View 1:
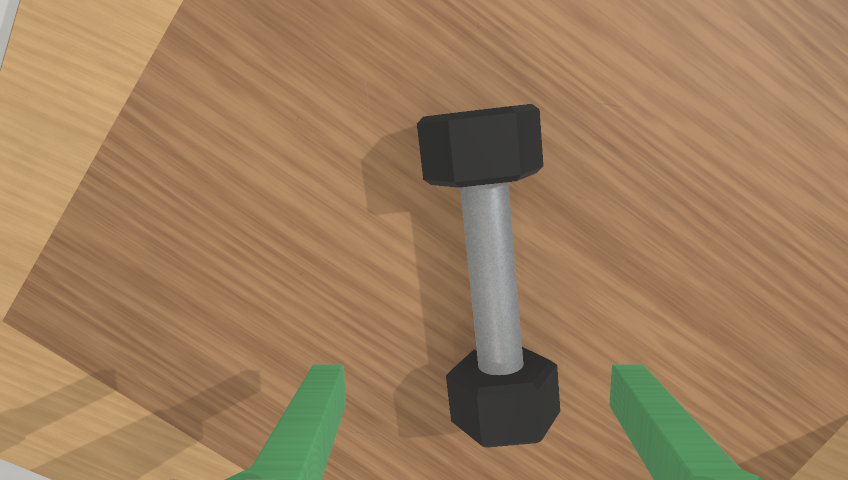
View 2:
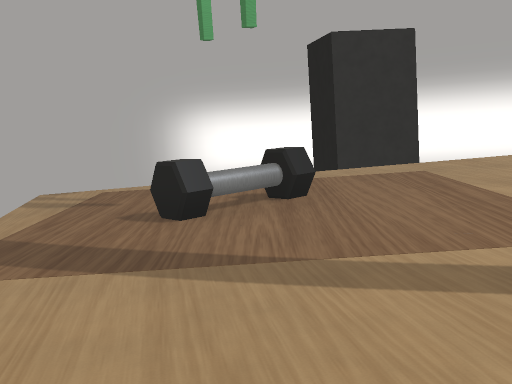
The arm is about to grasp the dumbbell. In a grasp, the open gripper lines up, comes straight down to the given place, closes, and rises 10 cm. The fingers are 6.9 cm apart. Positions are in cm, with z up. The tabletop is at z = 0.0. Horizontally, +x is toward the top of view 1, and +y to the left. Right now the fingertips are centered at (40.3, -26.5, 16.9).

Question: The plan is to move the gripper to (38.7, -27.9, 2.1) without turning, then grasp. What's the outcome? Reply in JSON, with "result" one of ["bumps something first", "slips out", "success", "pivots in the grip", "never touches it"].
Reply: {"result": "success"}

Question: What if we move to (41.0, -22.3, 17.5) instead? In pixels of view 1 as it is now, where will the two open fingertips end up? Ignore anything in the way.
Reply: (174, 369) and (450, 369)
